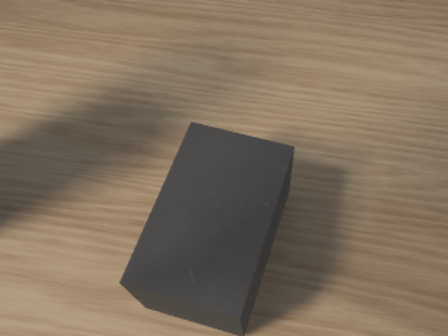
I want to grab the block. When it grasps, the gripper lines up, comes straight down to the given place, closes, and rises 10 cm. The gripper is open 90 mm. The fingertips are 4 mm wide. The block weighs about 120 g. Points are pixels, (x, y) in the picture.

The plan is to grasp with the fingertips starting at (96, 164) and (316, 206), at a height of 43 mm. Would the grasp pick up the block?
No
